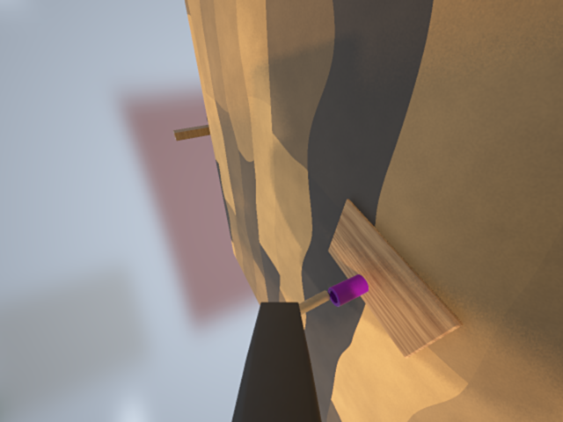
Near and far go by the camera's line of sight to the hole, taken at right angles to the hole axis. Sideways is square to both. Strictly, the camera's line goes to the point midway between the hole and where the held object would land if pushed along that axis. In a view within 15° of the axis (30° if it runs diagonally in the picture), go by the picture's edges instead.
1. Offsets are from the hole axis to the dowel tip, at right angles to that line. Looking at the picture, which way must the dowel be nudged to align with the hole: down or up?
Down
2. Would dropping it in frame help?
Yes
